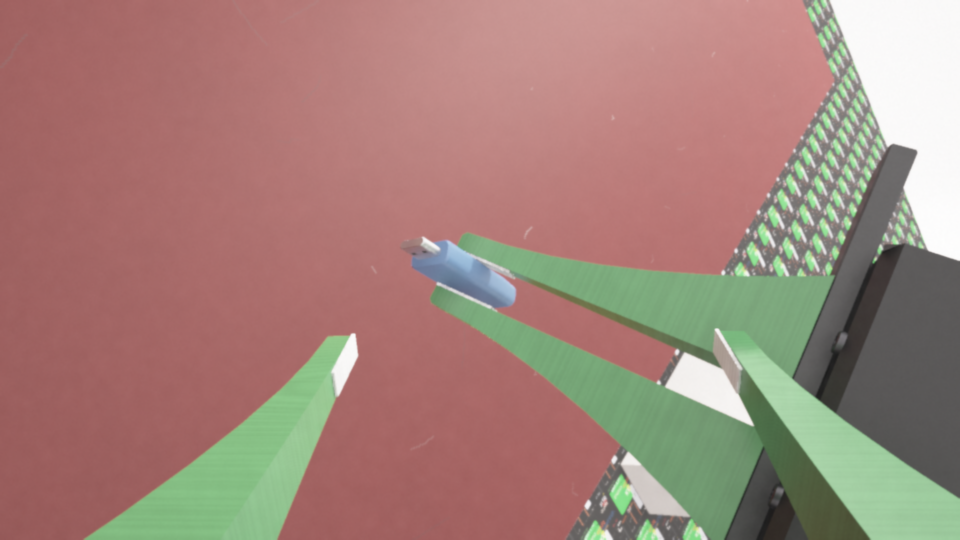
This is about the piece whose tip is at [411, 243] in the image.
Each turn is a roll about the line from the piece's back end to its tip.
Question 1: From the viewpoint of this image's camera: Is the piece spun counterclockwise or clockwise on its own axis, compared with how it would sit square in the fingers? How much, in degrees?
23° counterclockwise
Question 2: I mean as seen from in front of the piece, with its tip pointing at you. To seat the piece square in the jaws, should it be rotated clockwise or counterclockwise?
clockwise
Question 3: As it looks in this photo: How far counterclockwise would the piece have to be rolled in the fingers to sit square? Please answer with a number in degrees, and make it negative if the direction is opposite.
-23
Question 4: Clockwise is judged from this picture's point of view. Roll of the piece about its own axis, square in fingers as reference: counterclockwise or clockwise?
counterclockwise
